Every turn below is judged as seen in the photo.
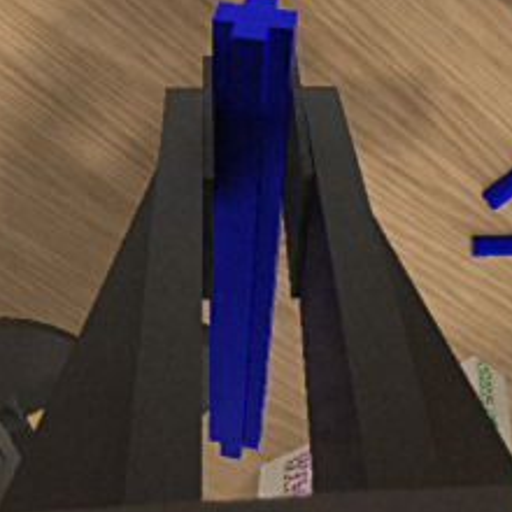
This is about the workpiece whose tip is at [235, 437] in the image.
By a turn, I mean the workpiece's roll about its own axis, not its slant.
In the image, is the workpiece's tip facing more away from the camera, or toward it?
Away
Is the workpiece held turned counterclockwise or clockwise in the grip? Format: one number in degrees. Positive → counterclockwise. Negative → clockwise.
-13
